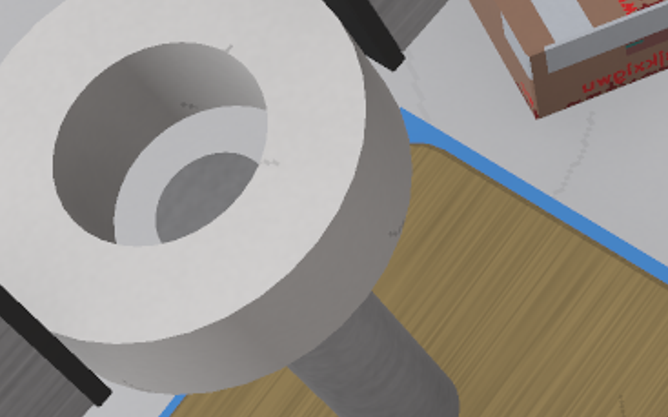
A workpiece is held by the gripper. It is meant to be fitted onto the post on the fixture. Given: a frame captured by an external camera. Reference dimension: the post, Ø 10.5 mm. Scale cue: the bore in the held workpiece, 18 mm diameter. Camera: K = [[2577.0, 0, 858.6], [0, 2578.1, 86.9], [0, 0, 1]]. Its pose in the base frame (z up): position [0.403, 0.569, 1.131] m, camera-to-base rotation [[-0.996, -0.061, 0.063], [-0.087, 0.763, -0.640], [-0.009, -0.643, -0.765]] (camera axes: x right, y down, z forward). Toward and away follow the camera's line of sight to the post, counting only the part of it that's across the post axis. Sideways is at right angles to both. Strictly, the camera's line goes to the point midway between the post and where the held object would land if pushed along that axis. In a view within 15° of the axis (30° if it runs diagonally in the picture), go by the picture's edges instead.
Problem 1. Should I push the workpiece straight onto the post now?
Yes. It's lined up and straight, so push it straight on.

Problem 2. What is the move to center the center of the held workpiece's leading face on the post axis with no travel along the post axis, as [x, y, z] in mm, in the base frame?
[1.3, -0.6, -0.1]

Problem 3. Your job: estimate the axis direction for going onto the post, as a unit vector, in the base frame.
[-0.14, -0.24, -0.96]

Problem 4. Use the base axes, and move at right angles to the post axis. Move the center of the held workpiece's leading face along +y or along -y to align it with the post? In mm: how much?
0.6 mm -y

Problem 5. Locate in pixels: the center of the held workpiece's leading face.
[216, 202]

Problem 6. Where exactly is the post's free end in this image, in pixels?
[214, 208]

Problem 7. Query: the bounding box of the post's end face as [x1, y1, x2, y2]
[155, 152, 273, 265]

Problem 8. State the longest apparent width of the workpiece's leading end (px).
417

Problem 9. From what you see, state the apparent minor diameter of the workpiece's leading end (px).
340

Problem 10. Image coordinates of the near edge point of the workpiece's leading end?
[338, 330]

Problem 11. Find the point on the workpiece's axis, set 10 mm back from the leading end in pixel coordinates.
[168, 151]

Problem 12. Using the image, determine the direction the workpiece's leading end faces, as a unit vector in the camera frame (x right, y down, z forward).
[0.17, 0.45, 0.88]

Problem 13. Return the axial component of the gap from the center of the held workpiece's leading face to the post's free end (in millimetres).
2.5

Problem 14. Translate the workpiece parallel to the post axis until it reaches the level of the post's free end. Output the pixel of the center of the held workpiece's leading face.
[227, 214]

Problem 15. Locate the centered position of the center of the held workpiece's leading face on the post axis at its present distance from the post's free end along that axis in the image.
[202, 196]

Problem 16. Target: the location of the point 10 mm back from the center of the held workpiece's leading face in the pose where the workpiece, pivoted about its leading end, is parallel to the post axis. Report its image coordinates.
[167, 151]

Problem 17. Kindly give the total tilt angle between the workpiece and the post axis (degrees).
0.2
